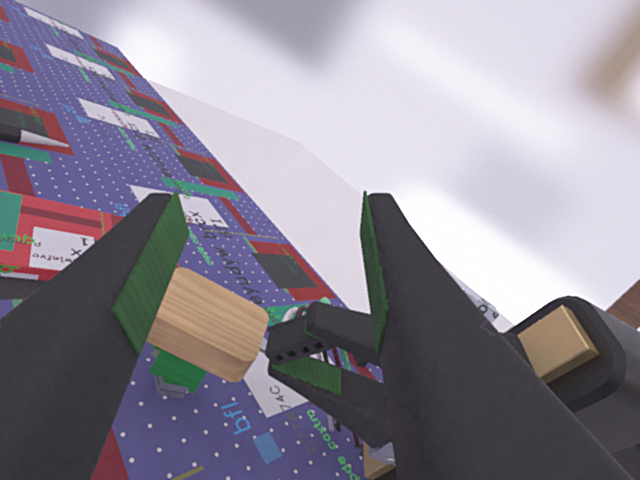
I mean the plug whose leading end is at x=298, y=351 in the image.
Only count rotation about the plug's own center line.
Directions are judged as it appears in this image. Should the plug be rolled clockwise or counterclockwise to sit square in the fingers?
Counterclockwise

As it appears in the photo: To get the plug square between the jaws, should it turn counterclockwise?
Yes

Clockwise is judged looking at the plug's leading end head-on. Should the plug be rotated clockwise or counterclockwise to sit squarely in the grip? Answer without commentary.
Counterclockwise
